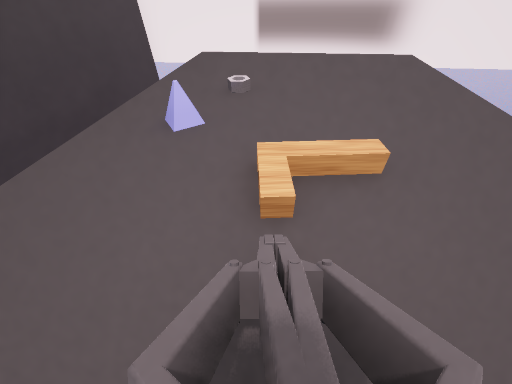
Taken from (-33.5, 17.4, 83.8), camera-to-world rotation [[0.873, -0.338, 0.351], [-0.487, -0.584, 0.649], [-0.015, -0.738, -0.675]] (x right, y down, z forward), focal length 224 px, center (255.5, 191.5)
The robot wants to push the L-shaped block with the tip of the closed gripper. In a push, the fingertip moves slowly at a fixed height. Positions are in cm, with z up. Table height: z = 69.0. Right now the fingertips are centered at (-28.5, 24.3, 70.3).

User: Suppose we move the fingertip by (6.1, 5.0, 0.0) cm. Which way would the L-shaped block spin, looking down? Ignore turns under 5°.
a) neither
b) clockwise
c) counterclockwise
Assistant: a
